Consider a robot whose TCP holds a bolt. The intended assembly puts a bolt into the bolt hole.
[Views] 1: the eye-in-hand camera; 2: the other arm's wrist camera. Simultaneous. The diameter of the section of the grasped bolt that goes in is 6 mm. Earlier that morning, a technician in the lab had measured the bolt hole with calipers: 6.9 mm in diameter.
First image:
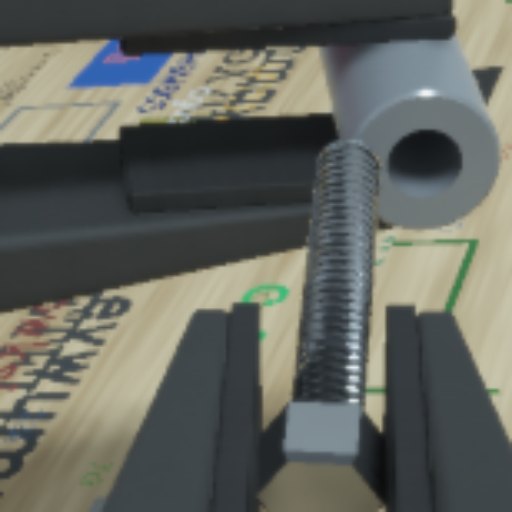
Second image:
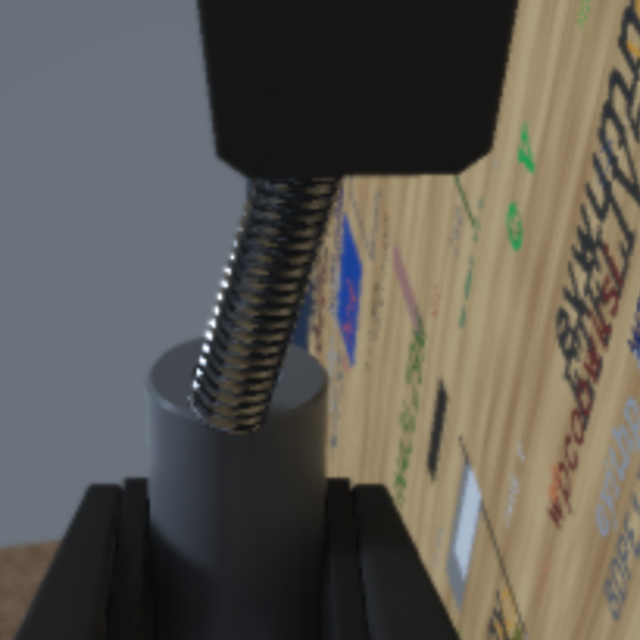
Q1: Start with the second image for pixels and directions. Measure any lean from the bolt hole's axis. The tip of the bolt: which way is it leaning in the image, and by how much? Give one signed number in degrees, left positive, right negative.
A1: 14°
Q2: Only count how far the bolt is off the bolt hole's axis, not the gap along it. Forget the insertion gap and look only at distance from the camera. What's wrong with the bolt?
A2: Too close to the camera.
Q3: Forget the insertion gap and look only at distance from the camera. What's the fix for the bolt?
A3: Move it away from the camera.
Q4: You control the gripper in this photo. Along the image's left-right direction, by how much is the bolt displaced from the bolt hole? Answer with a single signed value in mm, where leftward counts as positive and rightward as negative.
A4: +0.8 mm
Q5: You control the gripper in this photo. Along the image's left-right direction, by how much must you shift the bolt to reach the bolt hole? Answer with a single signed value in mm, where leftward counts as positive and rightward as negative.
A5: -0.8 mm
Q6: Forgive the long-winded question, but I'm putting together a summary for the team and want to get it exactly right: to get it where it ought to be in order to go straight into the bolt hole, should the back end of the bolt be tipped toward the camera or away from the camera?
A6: Away
